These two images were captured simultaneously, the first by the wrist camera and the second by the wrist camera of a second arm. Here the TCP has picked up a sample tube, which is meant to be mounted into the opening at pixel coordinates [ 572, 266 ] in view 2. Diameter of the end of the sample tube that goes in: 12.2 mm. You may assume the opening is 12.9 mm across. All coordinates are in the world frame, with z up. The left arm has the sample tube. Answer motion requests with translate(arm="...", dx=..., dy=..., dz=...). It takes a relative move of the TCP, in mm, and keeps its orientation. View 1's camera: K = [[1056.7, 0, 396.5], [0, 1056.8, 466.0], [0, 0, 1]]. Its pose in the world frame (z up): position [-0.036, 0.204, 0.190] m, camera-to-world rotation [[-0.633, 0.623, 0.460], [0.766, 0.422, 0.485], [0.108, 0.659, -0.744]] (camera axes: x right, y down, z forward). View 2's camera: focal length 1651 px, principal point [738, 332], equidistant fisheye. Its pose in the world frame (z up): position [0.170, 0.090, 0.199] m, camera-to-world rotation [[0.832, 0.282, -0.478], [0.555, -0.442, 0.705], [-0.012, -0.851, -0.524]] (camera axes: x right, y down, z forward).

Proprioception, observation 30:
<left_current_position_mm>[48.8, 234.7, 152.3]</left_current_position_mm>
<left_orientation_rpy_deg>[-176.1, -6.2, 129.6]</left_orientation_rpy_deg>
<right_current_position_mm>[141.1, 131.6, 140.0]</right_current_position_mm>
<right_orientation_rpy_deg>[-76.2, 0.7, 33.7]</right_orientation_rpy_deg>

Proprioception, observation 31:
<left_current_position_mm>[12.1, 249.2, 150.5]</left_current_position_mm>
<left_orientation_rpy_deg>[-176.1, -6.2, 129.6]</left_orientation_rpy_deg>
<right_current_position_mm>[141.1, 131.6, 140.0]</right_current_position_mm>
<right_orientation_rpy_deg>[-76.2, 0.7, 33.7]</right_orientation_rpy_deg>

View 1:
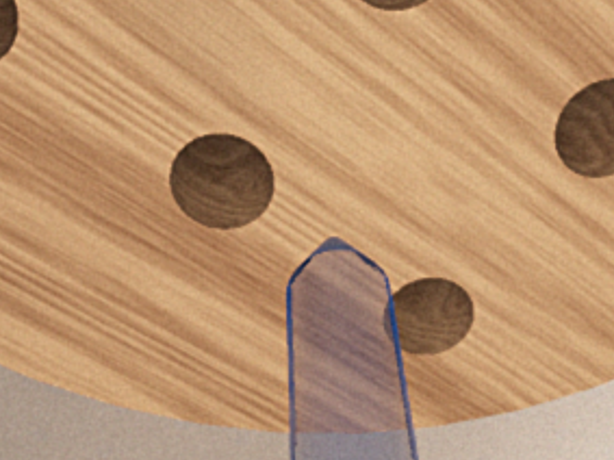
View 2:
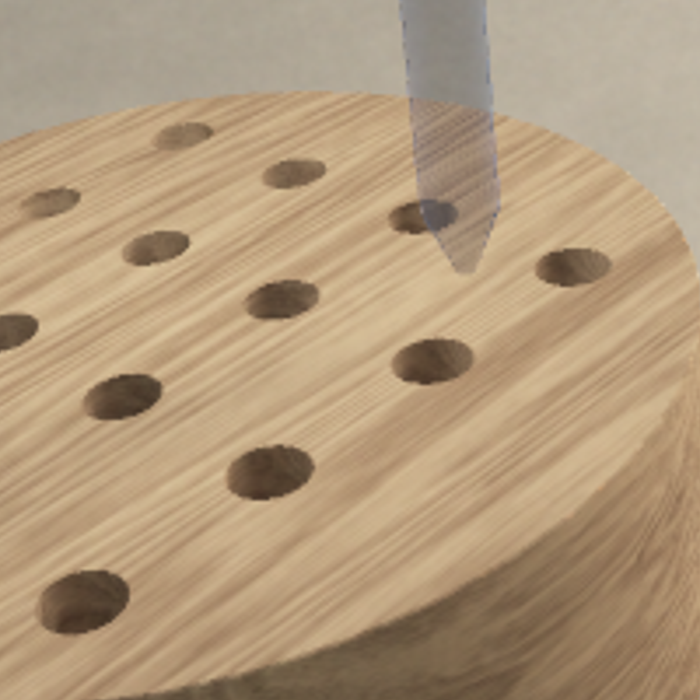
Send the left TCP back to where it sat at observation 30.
translate(arm="left", dx=36.7, dy=-14.5, dz=1.8)
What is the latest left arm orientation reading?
[-176.1, -6.2, 129.6]
